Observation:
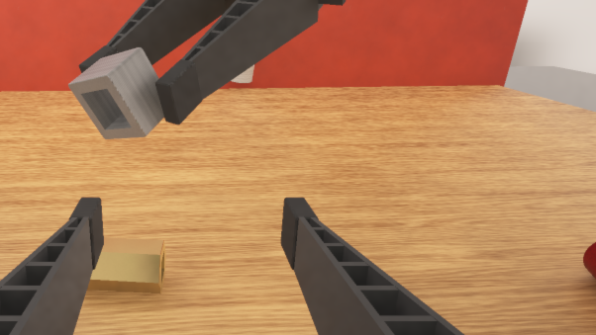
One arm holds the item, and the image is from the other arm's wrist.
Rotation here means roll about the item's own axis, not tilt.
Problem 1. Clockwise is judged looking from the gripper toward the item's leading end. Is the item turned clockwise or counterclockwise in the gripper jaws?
clockwise
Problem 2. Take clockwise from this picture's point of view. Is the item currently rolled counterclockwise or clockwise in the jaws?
counterclockwise
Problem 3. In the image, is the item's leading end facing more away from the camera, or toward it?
toward
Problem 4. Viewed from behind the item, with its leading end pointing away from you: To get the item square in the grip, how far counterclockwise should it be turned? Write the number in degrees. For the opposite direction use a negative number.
20
